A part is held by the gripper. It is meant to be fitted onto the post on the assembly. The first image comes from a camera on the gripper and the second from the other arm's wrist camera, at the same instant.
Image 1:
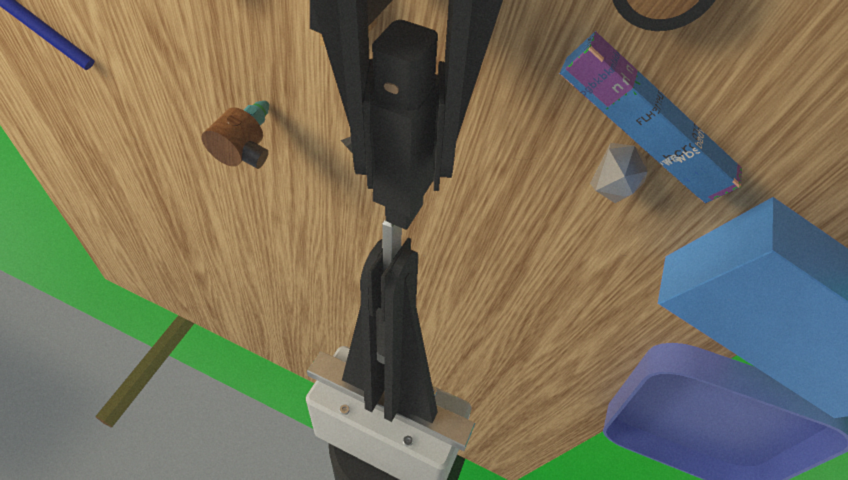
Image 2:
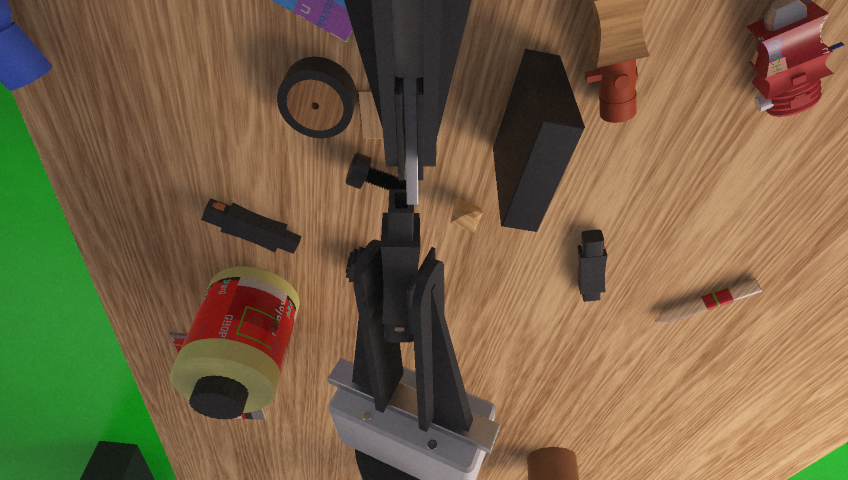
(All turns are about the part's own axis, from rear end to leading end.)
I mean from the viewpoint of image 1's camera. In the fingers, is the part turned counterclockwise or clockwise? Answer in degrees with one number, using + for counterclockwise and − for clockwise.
-26
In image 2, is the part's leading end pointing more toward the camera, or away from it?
Toward
